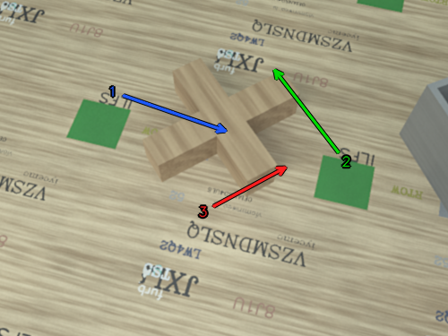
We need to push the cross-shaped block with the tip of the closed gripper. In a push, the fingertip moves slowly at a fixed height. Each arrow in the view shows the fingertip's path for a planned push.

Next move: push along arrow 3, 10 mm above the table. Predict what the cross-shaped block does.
It slides, and turns counterclockwise by about 35° (seen from above).

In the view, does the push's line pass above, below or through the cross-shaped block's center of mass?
Below it

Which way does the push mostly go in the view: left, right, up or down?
right

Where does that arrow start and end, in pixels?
From (213, 206) to (284, 167)
